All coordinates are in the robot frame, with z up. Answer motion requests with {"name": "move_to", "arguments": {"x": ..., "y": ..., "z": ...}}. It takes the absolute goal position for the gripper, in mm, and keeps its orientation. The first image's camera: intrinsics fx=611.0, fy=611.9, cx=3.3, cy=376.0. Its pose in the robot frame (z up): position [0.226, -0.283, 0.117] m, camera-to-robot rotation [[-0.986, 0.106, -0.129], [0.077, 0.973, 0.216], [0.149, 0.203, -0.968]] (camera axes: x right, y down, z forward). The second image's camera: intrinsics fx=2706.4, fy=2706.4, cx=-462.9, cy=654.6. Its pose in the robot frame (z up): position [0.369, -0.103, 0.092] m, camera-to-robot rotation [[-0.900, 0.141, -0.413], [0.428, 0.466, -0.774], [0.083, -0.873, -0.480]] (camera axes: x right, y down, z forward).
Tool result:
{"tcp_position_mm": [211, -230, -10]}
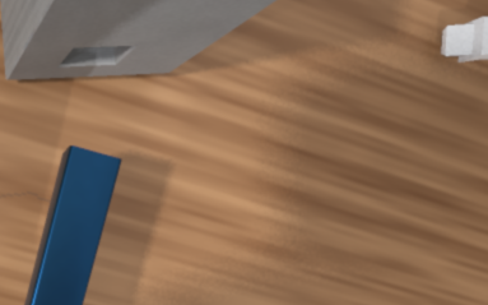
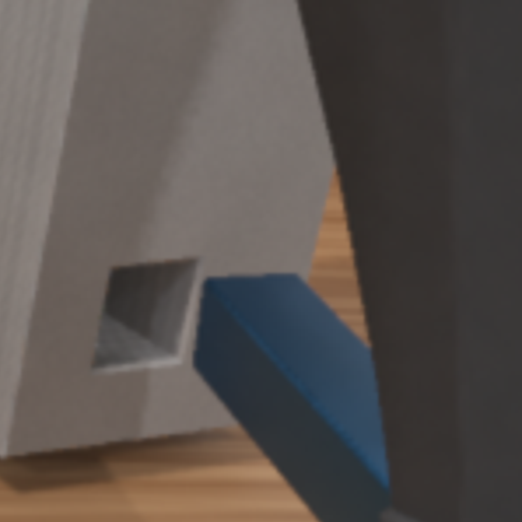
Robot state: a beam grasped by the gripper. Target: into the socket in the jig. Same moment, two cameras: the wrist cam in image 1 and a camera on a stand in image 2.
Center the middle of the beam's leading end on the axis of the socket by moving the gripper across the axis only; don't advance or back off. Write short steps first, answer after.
Now at [211, -230, -10]
Move by [-4, 0, -7]
x: 211 - 4 = 207
y: -230 + 0 = -230
z: -10 - 7 = -17
Final answer: {"name": "move_to", "arguments": {"x": 207, "y": -230, "z": -17}}
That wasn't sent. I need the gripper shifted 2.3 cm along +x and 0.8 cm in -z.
{"name": "move_to", "arguments": {"x": 234, "y": -230, "z": -18}}
